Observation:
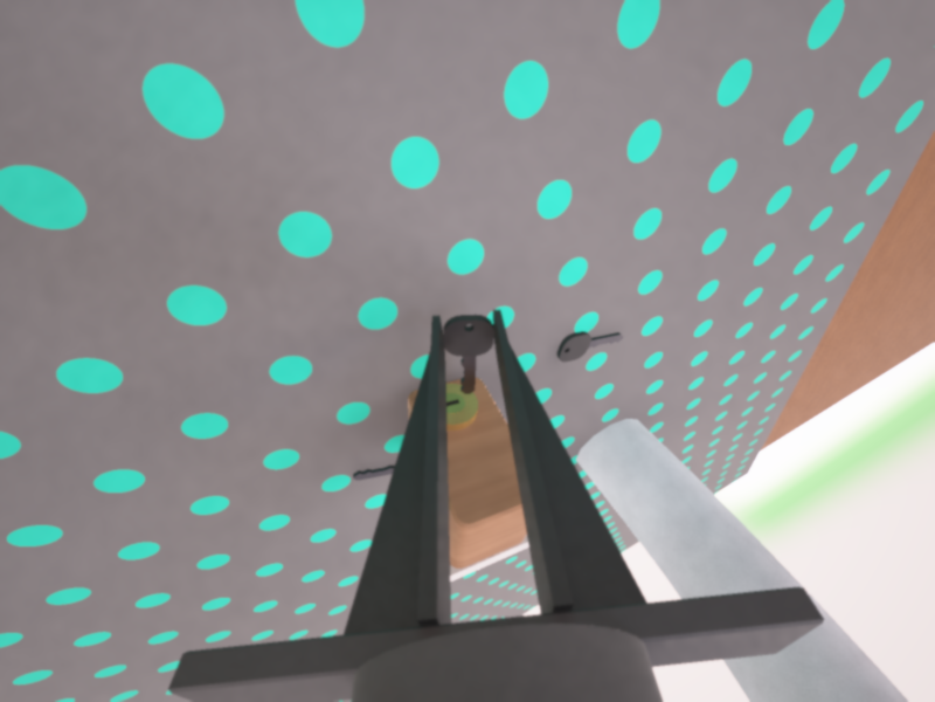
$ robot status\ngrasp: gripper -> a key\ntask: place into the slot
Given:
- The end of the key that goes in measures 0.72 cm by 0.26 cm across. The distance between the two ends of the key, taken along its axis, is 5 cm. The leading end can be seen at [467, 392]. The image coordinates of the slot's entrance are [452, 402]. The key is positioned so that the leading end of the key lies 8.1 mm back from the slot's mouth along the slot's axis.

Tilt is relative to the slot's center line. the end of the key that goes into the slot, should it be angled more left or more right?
left
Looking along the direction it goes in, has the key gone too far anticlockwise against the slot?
No
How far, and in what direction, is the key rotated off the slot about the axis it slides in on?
19 degrees clockwise
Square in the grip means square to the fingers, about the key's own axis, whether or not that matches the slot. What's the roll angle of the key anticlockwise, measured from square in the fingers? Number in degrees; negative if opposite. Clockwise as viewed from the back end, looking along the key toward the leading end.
0
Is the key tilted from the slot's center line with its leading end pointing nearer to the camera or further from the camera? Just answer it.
Further
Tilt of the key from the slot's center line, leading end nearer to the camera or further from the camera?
Further
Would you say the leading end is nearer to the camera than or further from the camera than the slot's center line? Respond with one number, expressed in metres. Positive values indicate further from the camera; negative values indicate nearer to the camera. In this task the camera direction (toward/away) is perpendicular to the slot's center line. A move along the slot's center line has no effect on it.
0.0011
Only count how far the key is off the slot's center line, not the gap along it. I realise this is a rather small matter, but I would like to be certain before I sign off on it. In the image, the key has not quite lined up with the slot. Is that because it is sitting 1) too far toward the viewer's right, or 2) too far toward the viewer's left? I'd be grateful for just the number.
1
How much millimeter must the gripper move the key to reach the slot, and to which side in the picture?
7.0 mm to the left
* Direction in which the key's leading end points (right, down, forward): [-0.02, 0.70, 0.71]
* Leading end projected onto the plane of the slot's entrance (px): [466, 402]
